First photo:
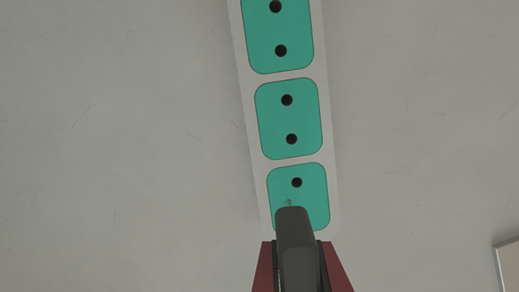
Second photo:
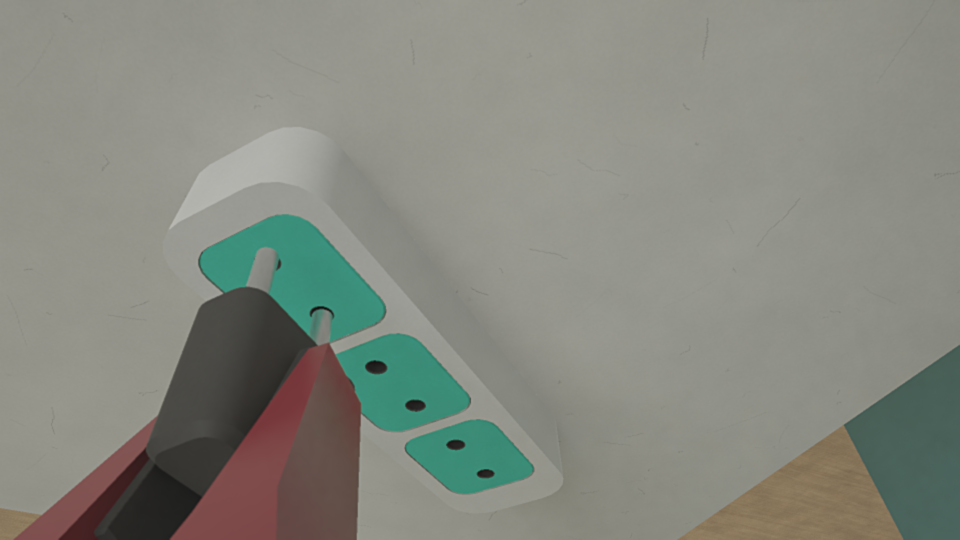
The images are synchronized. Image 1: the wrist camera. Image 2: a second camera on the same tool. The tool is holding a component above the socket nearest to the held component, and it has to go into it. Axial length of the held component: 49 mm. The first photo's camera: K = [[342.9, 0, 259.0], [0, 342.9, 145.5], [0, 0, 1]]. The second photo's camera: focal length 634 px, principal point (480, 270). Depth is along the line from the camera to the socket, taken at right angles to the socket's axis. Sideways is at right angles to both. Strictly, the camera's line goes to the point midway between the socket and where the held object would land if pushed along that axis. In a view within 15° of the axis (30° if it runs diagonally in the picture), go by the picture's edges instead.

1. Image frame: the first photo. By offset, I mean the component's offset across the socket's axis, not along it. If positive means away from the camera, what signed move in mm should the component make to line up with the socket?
-4.2 mm

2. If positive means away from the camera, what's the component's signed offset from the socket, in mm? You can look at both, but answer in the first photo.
+4.2 mm

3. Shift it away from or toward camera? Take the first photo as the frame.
Toward

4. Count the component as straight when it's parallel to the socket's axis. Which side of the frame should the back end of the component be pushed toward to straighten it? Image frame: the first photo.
Right

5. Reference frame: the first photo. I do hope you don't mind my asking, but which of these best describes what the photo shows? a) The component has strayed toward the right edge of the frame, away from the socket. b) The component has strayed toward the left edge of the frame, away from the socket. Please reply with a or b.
b

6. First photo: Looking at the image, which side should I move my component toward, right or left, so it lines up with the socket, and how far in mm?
Right, 8.4 mm

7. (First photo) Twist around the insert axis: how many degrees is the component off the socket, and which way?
3°, clockwise

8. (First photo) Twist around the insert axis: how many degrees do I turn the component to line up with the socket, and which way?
3°, counterclockwise

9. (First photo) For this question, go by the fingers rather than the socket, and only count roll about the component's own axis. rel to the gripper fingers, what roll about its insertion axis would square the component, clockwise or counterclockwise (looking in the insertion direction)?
clockwise

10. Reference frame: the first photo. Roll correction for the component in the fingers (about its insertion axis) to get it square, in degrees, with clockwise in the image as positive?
5°
